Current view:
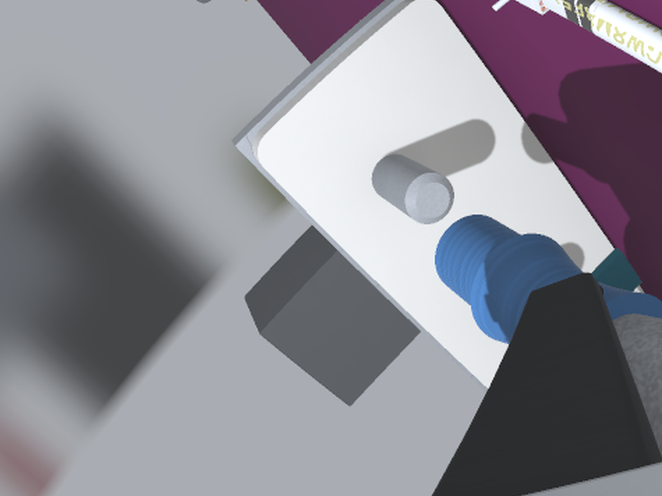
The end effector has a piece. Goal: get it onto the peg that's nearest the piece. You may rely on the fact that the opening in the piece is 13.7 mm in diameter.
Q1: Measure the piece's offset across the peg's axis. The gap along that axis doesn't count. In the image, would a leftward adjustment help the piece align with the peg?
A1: No
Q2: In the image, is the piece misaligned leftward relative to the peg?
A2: Yes
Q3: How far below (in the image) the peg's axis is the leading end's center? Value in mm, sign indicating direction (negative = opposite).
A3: +5.6
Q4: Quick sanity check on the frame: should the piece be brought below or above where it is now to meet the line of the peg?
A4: Above
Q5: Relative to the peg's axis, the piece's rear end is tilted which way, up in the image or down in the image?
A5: Down
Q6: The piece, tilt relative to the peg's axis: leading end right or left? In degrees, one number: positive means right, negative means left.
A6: -1
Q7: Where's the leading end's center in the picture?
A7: (471, 253)
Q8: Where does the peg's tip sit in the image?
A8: (432, 200)
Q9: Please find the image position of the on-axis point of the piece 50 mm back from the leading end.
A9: (616, 355)
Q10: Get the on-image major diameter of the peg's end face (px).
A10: 37 px
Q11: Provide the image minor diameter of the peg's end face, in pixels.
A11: 32 px
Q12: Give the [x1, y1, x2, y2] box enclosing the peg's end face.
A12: [415, 182, 449, 218]
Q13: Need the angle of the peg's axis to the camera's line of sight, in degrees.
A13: 26°
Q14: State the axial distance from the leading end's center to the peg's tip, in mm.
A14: 24.4 mm
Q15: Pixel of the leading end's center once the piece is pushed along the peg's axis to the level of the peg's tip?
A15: (428, 223)
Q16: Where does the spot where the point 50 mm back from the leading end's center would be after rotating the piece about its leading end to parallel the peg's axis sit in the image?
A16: (610, 348)
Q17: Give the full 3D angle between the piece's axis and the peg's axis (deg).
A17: 2°
